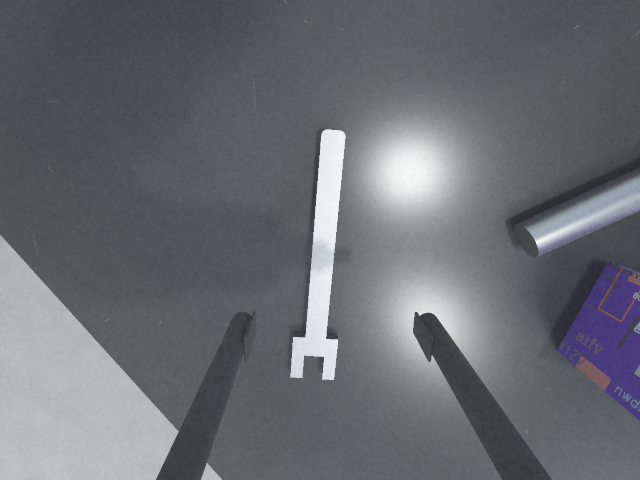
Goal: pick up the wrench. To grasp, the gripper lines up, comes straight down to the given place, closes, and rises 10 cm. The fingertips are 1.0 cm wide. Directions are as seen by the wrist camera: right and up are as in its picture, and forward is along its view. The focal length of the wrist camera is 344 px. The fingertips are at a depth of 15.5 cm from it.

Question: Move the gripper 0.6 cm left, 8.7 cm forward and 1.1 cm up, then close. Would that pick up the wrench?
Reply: Yes.
